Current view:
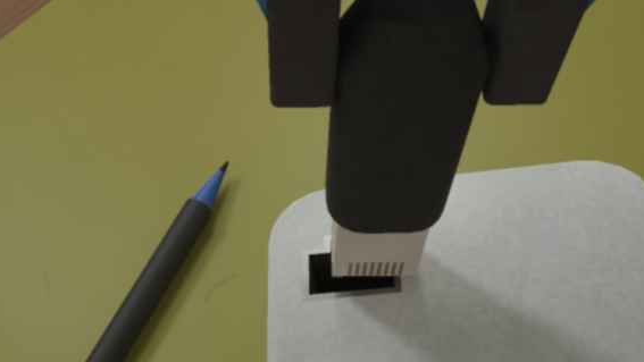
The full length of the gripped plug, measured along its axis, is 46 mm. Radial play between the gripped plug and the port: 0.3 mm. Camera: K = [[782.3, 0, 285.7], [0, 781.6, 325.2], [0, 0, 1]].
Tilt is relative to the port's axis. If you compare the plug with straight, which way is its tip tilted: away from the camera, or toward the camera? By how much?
Away from the camera, 6 degrees
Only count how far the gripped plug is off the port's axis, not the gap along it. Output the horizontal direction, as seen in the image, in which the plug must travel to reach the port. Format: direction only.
left
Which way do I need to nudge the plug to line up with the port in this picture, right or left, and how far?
Left, 3.4 mm
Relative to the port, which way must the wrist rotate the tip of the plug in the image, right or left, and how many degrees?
Right, 9 degrees
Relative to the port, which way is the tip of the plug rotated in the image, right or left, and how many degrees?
Left, 9 degrees
